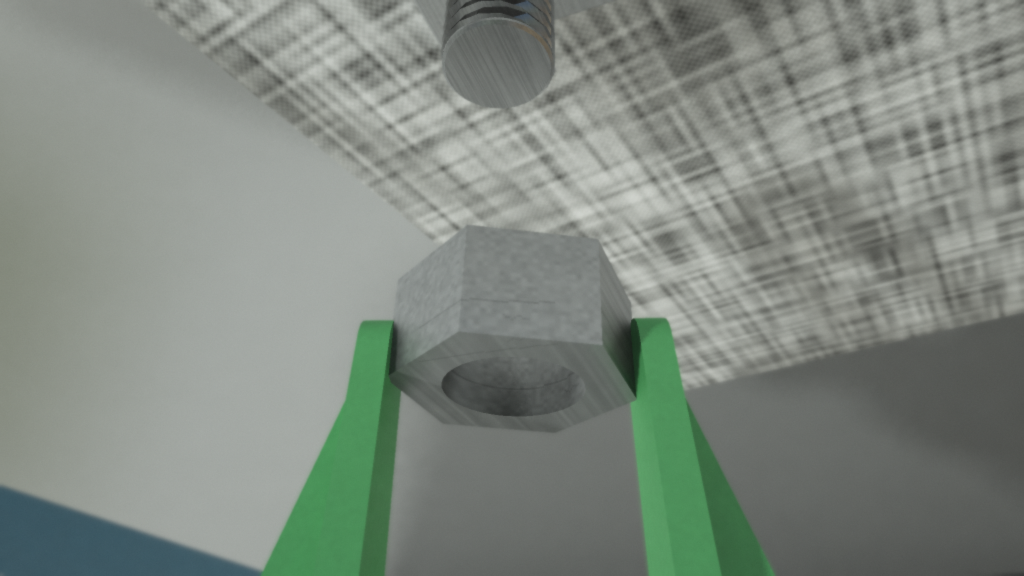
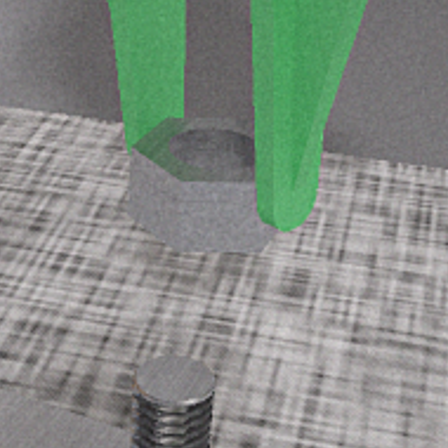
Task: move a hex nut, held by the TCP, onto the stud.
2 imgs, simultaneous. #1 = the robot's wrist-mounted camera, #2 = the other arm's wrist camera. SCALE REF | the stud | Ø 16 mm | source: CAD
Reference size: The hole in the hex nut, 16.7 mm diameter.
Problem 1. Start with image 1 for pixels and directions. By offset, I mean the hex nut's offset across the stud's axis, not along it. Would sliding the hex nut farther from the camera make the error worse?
Yes
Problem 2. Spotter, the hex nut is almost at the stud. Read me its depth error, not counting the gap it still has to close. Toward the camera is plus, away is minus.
-9.5 mm
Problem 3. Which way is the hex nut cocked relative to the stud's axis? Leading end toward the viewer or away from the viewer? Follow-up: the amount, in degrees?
1° toward
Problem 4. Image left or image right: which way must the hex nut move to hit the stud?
Image left
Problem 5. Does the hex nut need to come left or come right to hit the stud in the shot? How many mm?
Left, 3.4 mm
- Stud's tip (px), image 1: (497, 68)
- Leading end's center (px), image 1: (516, 289)
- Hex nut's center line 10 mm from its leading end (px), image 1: (514, 361)
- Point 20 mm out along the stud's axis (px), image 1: (492, 180)
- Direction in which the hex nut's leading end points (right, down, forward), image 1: [0.03, -0.85, 0.53]
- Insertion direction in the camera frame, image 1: [0.02, -0.84, 0.54]
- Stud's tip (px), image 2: (174, 377)
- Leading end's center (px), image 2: (208, 217)
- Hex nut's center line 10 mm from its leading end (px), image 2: (214, 167)
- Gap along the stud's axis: 29.6 mm
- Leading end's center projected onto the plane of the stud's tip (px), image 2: (198, 351)
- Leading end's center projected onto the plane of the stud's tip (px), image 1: (520, 120)
